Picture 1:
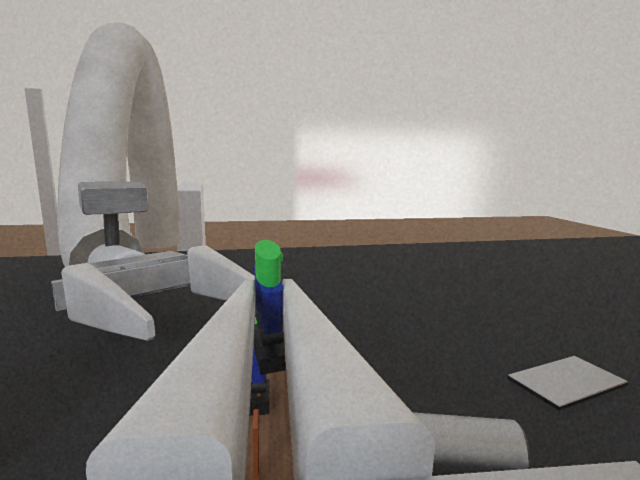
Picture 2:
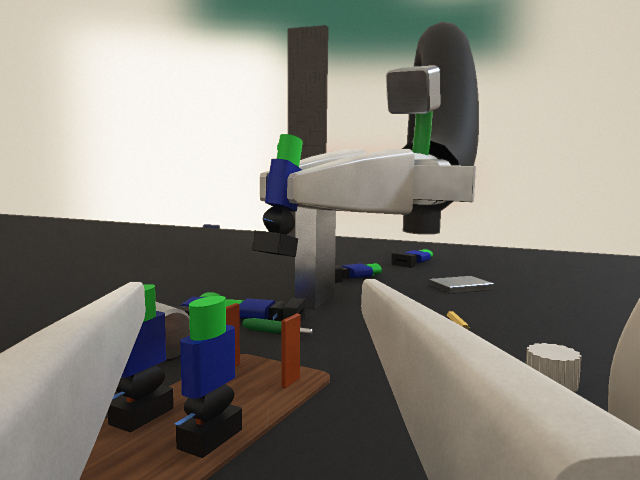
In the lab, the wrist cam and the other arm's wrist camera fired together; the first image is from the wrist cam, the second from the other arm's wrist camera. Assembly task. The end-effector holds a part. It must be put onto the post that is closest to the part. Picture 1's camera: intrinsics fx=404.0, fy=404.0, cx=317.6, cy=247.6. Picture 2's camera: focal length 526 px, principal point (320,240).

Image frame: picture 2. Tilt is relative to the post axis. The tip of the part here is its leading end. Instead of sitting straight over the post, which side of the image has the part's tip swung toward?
Left
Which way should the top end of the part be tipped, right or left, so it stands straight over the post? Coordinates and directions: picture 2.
It should be tipped left.
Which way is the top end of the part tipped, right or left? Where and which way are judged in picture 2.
It's tipped right.
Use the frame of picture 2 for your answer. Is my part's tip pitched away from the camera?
No.
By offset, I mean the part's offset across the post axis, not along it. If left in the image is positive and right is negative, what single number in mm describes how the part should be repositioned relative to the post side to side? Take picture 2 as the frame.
-8 mm
